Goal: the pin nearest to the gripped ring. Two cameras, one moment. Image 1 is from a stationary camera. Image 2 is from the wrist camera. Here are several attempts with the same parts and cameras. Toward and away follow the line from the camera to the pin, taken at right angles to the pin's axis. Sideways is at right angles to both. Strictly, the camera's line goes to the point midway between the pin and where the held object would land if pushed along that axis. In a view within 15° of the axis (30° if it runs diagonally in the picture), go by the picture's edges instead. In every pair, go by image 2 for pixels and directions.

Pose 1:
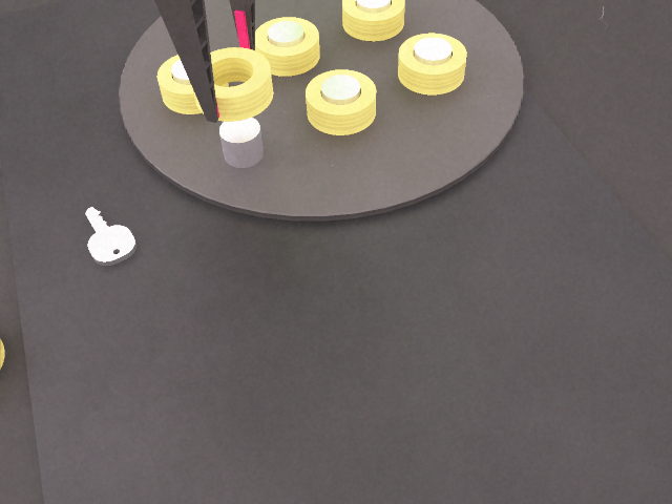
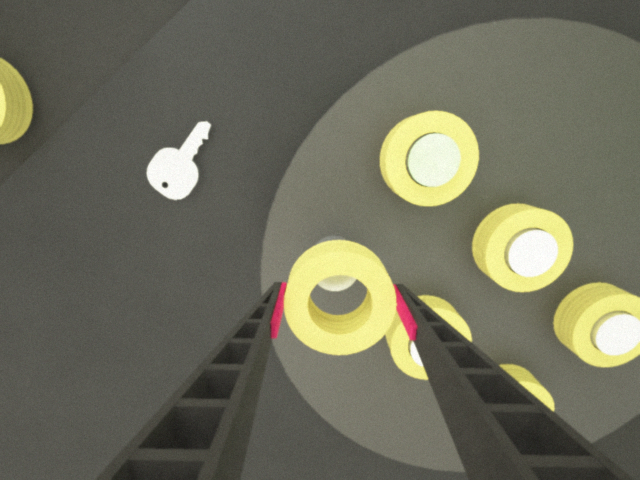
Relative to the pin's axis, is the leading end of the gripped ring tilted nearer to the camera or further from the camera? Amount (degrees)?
0 degrees
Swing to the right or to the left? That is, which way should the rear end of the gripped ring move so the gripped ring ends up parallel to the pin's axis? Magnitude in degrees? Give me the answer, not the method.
Right, 1 degree
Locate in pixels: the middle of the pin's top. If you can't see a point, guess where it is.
[335, 268]

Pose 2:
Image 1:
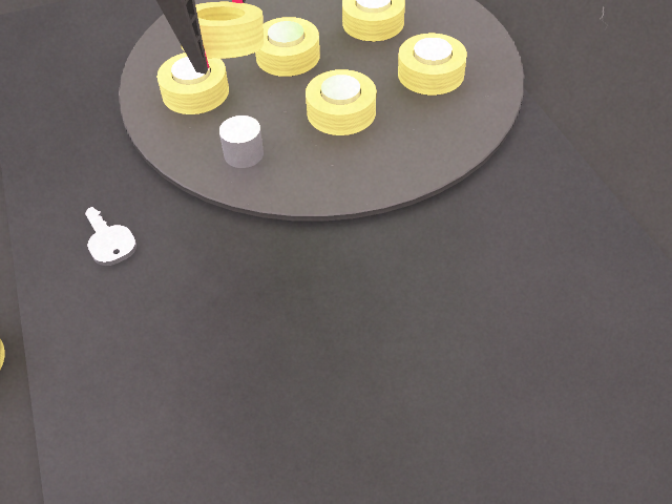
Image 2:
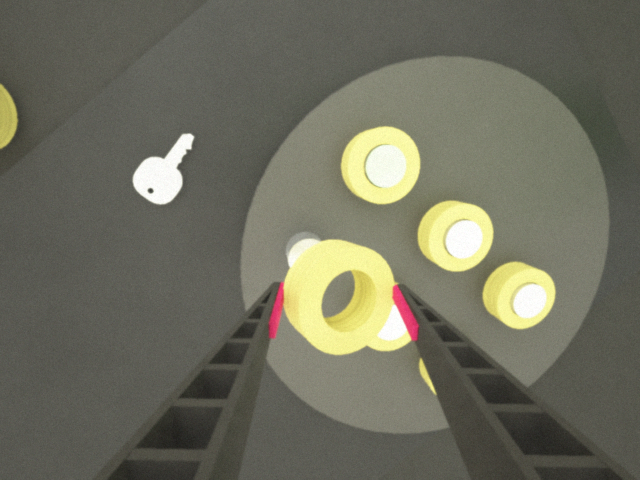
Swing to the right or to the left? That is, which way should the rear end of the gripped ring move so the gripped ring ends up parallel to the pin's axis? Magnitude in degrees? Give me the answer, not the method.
Left, 17 degrees
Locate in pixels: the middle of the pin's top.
[308, 258]

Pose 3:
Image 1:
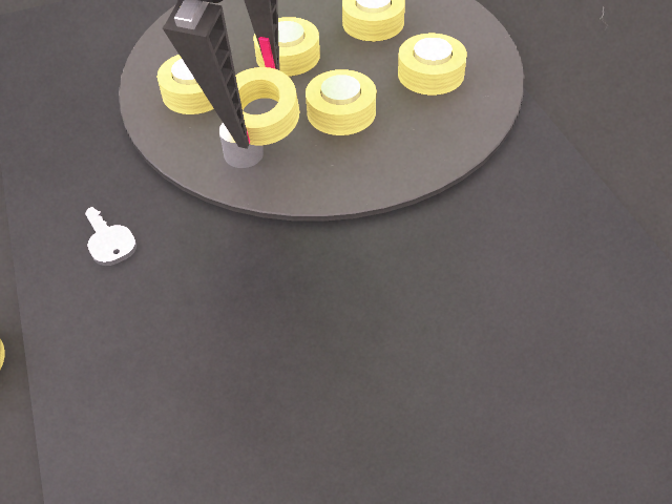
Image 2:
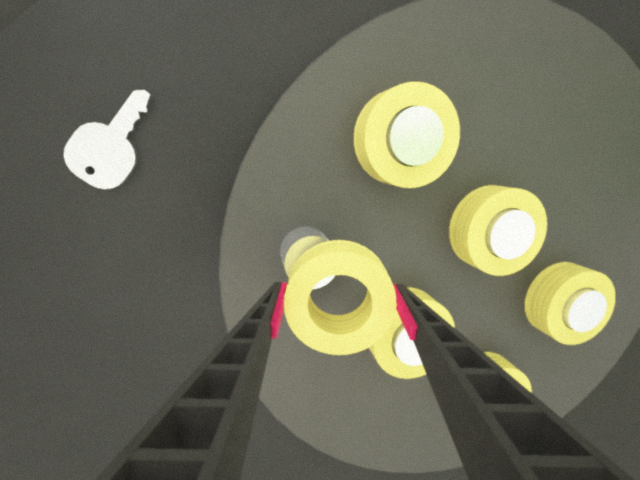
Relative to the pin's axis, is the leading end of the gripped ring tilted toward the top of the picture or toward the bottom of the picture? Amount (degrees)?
Up, 1 degree
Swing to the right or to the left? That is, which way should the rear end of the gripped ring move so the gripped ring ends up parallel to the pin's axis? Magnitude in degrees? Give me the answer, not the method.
Right, 12 degrees
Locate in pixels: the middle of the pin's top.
[312, 263]

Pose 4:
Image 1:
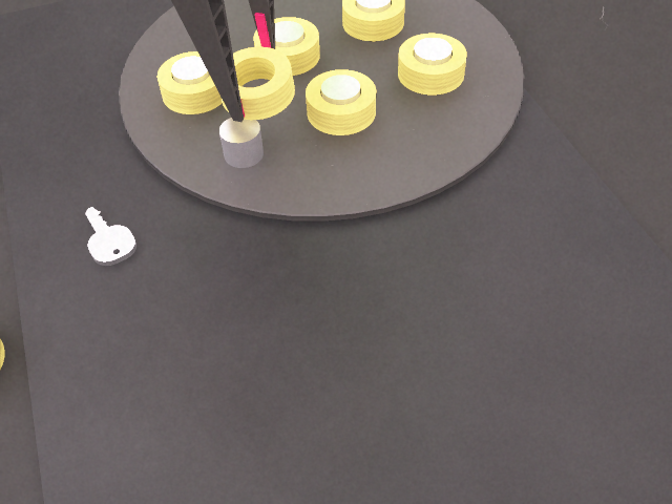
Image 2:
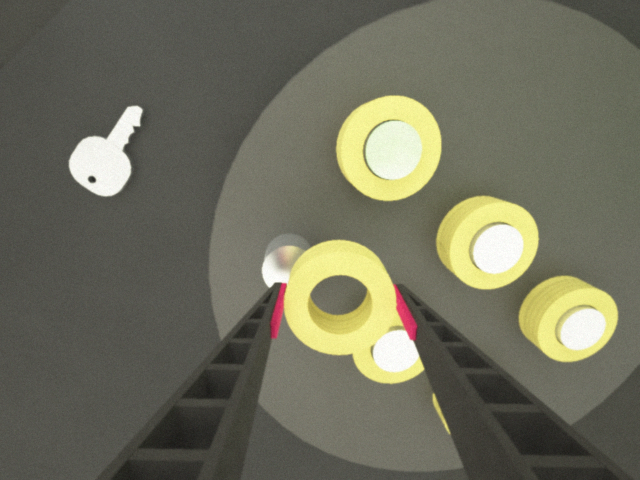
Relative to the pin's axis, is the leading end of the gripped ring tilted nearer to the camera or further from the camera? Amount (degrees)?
Further, 3 degrees
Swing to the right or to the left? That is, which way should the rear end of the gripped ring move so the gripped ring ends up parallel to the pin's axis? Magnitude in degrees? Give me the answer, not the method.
Right, 5 degrees
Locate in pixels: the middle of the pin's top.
[289, 271]
